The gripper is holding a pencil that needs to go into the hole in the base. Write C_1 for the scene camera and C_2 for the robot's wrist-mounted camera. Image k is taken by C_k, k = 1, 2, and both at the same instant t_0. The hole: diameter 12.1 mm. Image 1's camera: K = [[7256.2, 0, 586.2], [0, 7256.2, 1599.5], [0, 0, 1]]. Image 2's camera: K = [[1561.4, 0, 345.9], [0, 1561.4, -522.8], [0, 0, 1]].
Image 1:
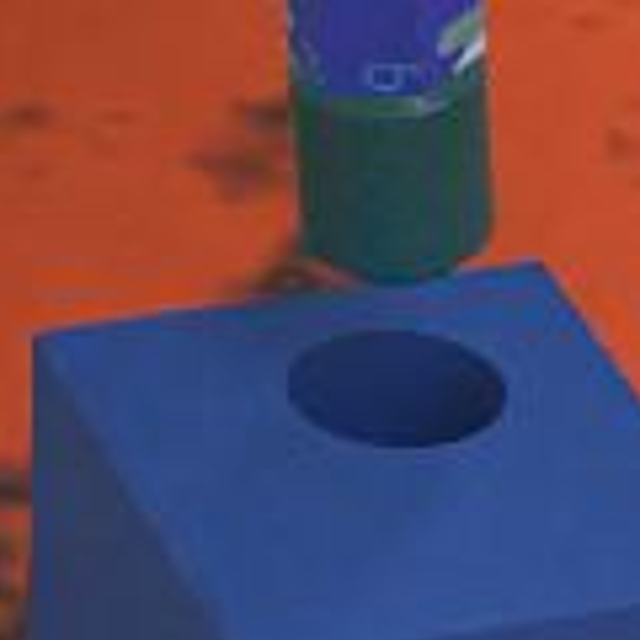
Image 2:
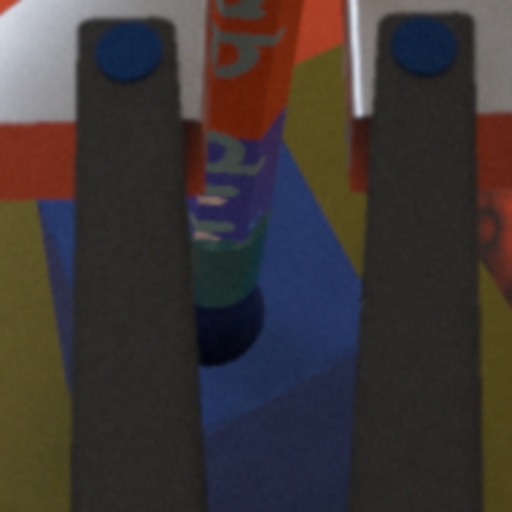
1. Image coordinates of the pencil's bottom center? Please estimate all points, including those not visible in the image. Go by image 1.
(398, 239)

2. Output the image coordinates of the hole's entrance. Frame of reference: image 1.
(396, 388)

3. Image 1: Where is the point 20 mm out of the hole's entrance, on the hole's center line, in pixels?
(416, 59)

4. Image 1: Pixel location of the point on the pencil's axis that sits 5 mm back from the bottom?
(393, 159)

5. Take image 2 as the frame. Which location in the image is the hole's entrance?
(212, 312)

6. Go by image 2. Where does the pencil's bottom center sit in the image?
(213, 267)

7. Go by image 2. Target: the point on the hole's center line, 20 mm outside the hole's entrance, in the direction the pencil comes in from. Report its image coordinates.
(207, 216)

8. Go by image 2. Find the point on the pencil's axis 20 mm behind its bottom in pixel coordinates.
(228, 151)

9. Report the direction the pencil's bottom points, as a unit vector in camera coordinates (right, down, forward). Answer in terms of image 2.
[-0.12, 0.86, 0.50]

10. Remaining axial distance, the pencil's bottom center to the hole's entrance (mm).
9.3 mm

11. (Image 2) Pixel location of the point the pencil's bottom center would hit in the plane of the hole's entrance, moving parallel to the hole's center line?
(215, 310)

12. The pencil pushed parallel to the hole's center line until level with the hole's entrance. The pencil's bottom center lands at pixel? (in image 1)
(389, 389)

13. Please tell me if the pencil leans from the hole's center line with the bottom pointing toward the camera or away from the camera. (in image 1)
Away

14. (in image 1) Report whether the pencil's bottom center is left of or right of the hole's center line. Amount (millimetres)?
0.4 mm left

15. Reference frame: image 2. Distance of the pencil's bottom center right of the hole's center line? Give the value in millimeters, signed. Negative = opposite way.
0.4
